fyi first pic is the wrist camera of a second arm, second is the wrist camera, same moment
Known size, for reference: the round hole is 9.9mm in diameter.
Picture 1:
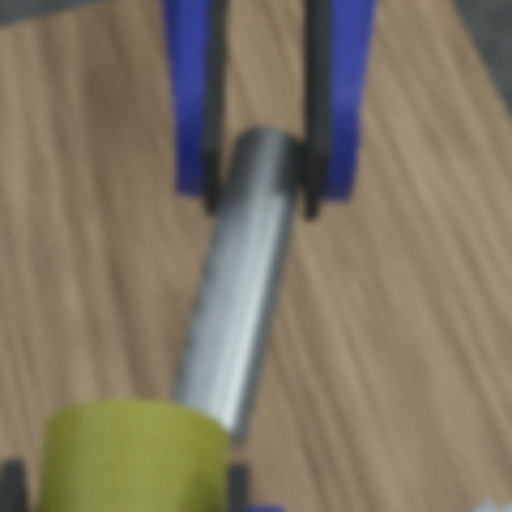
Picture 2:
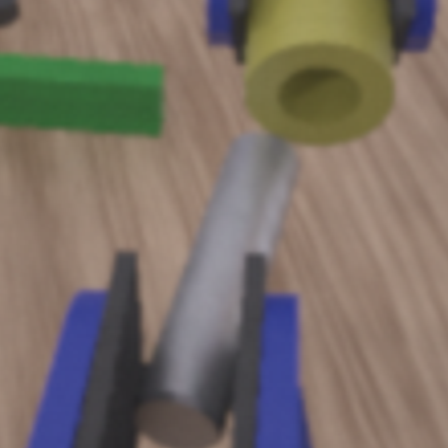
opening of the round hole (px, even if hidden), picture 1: (136, 430)
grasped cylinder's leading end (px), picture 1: (203, 438)
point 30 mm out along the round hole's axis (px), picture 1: (156, 166)
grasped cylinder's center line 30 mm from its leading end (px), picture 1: (262, 185)
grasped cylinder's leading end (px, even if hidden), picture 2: (264, 157)
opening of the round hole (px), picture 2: (319, 96)
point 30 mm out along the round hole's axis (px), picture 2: (320, 330)
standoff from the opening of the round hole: 2 mm
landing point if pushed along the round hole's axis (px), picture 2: (265, 144)
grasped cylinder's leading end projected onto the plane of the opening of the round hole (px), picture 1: (202, 458)
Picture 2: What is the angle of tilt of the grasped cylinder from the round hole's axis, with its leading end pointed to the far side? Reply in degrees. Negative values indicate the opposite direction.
6
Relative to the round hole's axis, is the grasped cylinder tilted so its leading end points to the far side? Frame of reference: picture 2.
yes
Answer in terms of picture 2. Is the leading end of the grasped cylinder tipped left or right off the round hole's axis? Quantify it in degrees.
right, 11°
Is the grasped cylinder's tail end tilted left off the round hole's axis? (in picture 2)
yes
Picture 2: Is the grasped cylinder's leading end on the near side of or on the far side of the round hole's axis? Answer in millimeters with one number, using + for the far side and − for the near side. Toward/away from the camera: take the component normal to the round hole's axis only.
9
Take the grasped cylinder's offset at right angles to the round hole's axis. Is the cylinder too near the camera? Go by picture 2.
No
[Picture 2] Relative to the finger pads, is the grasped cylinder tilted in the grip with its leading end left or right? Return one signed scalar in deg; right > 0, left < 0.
11
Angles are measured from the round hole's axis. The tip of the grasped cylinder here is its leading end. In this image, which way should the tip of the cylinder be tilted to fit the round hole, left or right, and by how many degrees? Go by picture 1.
Right, 11 degrees
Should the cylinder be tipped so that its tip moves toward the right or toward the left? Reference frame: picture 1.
Its tip should move toward the right.
